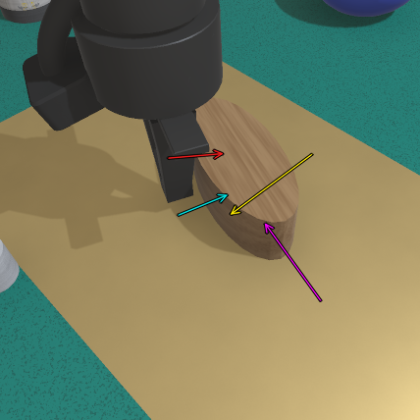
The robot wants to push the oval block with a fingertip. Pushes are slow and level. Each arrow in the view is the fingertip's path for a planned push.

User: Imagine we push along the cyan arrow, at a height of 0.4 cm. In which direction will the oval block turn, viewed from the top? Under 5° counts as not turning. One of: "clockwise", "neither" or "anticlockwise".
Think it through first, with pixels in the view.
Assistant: The push goes from (178, 215) to (226, 195).
In the view, it goes mostly right.
The center of mass is at (240, 173). Projected to the push's height, it's at (240, 189).
The push's line passes through the center of mass.
Pushing right, through the center of mass, slides it with almost no turn.
Answer: neither
